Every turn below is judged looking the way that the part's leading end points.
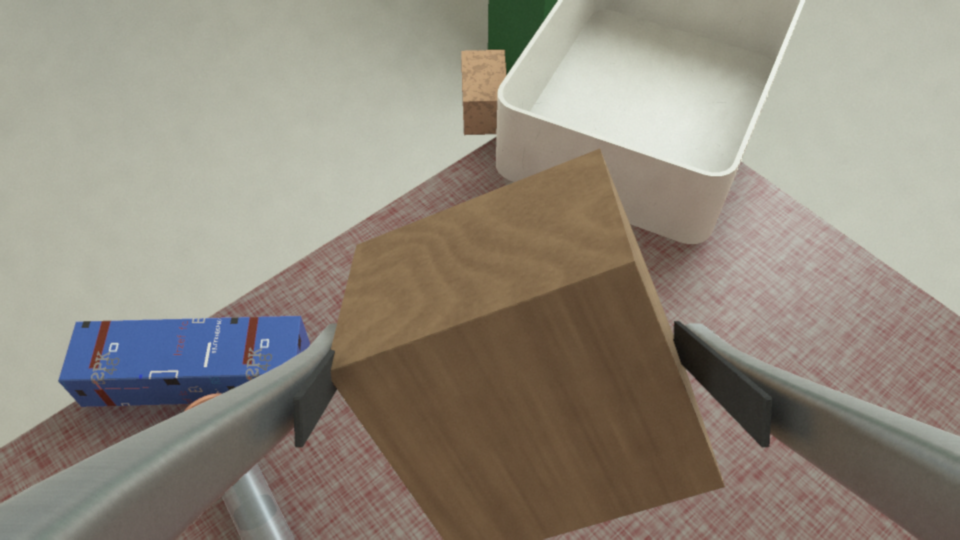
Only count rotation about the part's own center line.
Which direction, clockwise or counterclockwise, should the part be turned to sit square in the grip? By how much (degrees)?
Clockwise, 24 degrees
